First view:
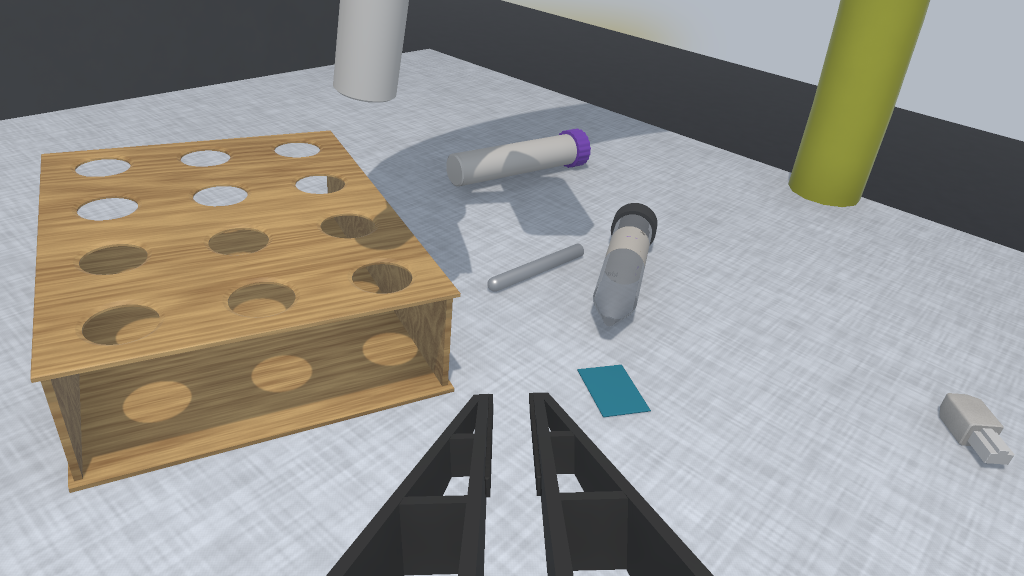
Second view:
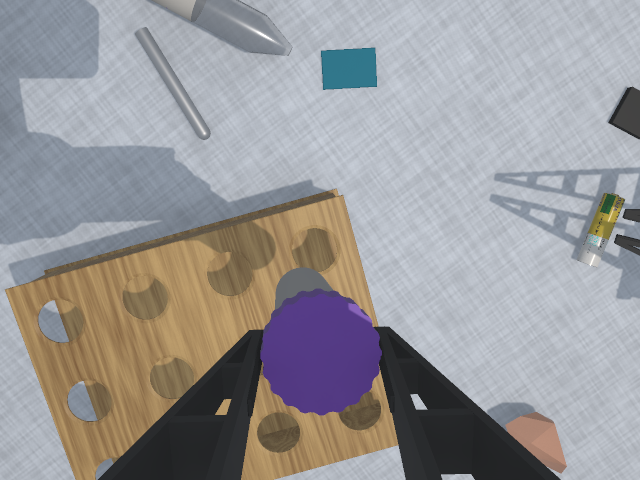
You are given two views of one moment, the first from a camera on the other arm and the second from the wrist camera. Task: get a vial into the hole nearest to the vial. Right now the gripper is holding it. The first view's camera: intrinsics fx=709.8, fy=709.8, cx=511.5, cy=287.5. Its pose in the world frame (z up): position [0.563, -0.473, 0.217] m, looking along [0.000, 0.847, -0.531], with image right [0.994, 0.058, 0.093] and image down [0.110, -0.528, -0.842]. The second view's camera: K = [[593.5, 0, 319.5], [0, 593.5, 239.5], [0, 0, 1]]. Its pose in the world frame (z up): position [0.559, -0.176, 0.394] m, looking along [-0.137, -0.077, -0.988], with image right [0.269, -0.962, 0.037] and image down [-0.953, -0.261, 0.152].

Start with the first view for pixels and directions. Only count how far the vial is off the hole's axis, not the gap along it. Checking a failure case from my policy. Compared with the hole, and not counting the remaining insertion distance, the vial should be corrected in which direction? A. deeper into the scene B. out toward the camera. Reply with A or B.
B
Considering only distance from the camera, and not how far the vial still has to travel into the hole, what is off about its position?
It is too far from the camera
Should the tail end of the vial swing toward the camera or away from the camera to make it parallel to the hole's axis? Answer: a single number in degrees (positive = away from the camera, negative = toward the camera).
+1
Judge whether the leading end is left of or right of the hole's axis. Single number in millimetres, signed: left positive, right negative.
+6.5
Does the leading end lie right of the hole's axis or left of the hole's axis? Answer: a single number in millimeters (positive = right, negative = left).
-6.5
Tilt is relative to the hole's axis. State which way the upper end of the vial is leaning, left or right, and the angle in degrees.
Right, 7 degrees
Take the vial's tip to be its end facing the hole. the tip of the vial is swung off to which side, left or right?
left
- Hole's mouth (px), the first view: (382, 275)
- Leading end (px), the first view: (364, 92)
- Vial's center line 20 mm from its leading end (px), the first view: (370, 41)
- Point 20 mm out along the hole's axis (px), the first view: (382, 236)
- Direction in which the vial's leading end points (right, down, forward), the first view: [-0.21, 0.82, 0.53]
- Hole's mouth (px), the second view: (314, 250)
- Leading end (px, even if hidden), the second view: (302, 294)
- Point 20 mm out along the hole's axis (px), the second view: (315, 256)
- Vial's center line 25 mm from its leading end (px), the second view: (304, 301)
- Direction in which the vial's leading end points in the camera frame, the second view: [-0.07, -0.03, 1.00]
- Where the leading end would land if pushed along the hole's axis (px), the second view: (301, 261)
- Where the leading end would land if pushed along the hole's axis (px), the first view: (367, 266)
